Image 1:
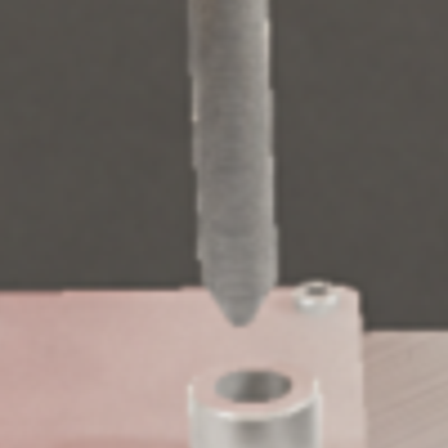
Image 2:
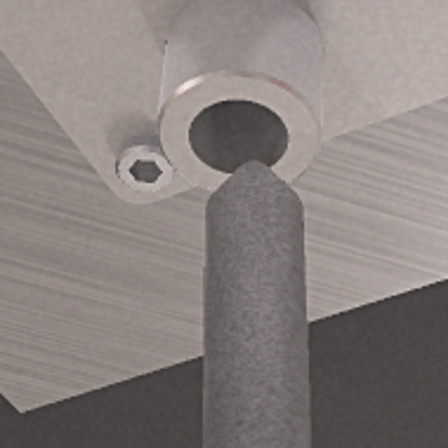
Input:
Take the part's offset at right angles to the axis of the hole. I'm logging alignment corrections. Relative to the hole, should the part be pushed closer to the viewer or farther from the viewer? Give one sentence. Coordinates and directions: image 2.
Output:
It should be pushed farther from the viewer.
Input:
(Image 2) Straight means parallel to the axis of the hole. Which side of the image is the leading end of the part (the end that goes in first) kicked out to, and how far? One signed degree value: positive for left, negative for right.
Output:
3.2°
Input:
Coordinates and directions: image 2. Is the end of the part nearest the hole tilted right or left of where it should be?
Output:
left
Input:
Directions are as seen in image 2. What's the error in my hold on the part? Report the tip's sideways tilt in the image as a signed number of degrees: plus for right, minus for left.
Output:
-3.2°
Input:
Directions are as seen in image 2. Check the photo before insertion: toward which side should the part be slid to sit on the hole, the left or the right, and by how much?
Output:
The left, 1.6 mm
